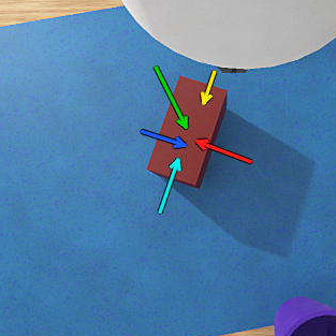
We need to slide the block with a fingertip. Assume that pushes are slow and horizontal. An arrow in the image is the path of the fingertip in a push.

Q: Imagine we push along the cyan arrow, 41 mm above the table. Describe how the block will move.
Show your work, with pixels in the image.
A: The push goes from (160, 212) to (178, 160).
In the image, it goes mostly up.
The center of mass is at (190, 135). Projected to the push's height, it's at (188, 130).
The push's line passes through the center of mass.
Pushing up, through the center of mass, slides it with almost no turn.
Answer: It slides along with almost no turn.
